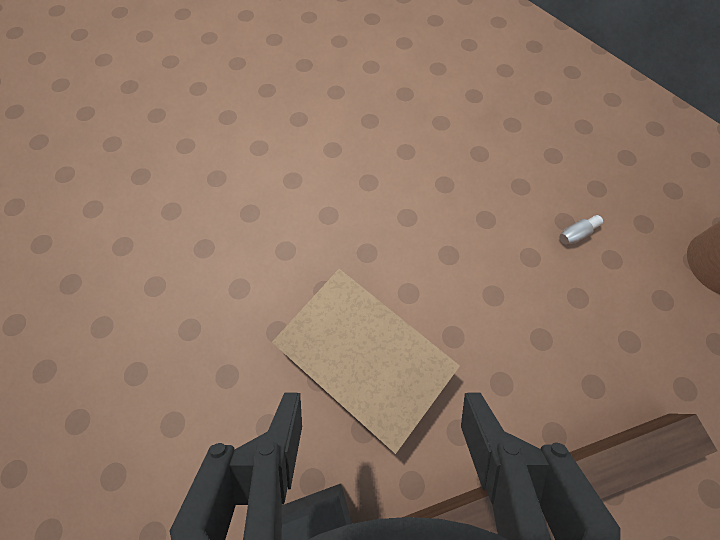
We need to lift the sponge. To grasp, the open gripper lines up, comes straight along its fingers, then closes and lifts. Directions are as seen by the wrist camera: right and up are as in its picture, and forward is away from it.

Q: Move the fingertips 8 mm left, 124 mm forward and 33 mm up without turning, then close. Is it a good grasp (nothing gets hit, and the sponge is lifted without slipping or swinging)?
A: No
